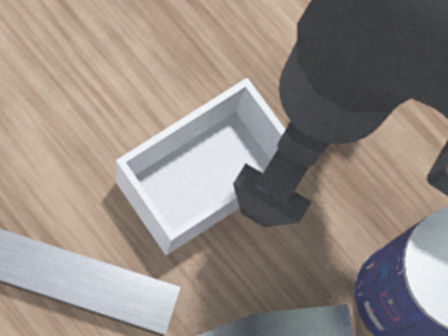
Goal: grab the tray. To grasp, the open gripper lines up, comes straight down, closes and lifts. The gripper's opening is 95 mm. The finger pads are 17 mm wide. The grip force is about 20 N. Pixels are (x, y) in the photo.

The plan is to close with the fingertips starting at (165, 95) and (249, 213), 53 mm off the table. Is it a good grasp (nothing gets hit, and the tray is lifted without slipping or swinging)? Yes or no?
No
